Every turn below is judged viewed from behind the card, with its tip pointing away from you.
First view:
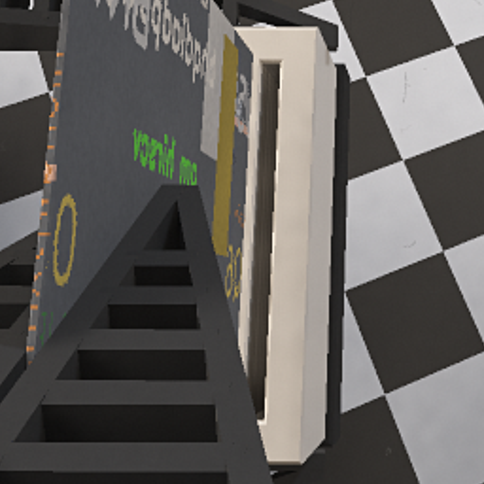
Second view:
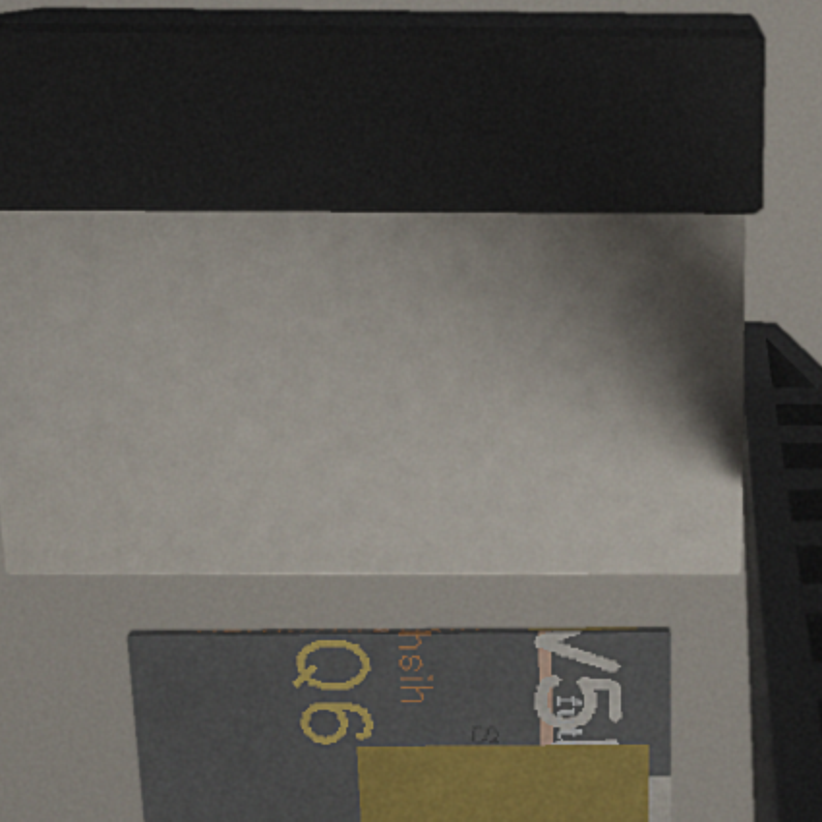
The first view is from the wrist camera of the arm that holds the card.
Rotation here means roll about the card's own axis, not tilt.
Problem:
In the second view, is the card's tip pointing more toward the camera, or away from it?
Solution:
toward
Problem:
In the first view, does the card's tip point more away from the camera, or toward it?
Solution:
away
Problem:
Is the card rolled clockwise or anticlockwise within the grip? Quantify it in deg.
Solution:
0°
